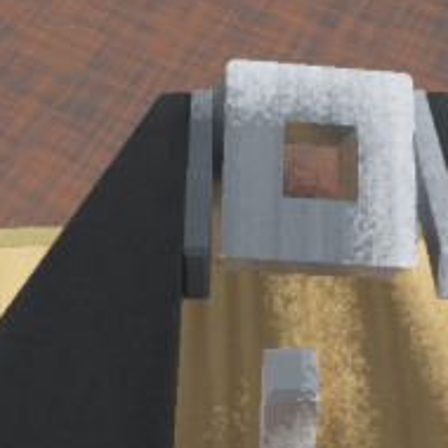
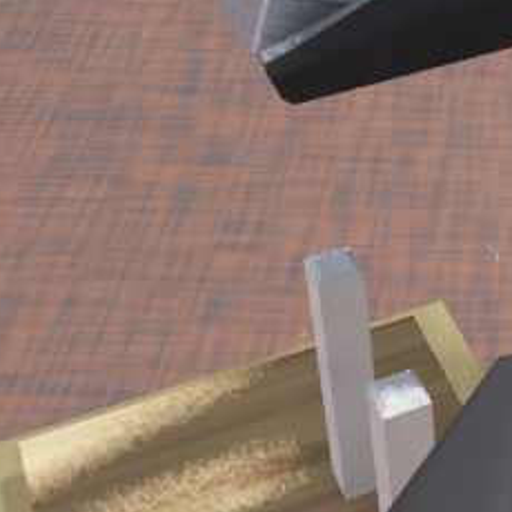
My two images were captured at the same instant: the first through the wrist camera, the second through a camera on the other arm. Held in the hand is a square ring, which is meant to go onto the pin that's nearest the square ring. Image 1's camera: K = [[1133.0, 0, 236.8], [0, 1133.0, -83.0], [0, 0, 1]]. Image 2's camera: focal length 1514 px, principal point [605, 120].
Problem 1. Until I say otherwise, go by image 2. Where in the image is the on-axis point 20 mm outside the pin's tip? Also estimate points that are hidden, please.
[320, 159]

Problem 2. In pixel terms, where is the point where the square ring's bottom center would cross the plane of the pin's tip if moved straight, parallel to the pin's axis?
[329, 263]

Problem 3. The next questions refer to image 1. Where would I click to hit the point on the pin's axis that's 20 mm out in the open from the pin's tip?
[296, 290]

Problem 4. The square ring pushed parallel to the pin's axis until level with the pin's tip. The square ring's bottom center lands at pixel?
[290, 366]

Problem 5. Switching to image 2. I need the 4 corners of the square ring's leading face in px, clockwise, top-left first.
[212, 2], [345, 20], [392, 73], [251, 56]

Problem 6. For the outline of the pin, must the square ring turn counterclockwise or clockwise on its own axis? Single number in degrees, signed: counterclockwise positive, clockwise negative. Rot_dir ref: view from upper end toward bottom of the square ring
1

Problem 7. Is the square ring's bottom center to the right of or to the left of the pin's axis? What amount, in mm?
left, 0.5 mm

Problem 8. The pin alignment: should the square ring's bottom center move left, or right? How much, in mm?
right, 0.5 mm

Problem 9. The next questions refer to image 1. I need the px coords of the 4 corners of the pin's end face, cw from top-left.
[271, 352], [308, 351], [311, 388], [272, 389]

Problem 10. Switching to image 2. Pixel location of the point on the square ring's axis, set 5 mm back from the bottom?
[310, 3]

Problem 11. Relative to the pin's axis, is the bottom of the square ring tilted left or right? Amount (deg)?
left, 20°

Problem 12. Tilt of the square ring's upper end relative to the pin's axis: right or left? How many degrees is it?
right, 20°

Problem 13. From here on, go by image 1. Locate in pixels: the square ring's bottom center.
[302, 180]

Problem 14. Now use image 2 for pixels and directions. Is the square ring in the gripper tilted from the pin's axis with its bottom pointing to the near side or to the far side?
near side

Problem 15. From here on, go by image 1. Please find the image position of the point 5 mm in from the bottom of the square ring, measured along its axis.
[312, 169]

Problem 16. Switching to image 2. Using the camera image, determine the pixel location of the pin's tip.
[332, 261]

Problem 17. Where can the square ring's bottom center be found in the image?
[301, 37]

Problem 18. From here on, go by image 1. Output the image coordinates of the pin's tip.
[291, 370]
